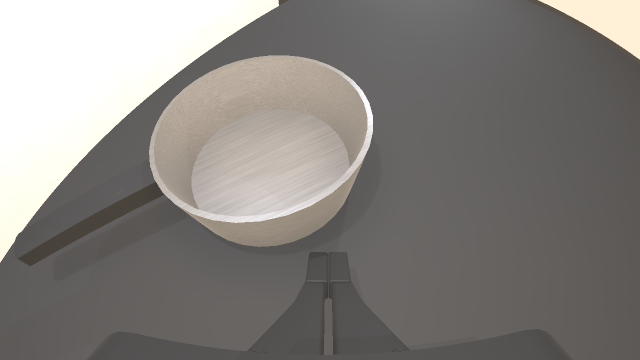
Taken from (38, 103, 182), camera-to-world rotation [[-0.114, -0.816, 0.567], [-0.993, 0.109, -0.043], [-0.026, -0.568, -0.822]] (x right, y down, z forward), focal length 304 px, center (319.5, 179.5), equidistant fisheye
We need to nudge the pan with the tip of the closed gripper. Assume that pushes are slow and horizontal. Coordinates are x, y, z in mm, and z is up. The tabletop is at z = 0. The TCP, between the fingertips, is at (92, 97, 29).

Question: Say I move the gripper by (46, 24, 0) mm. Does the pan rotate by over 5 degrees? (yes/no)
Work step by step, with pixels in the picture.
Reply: The push goes from (328, 260) to (279, 192).
In the picture, it goes mostly up.
The center of mass is at (252, 156). Projected to the push's height, it's at (249, 147).
The push's line passes through the center of mass.
Pushing up, through the center of mass, slides it with almost no turn.
Answer: no

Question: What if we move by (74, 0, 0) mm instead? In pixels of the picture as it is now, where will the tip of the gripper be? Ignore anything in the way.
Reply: (313, 152)
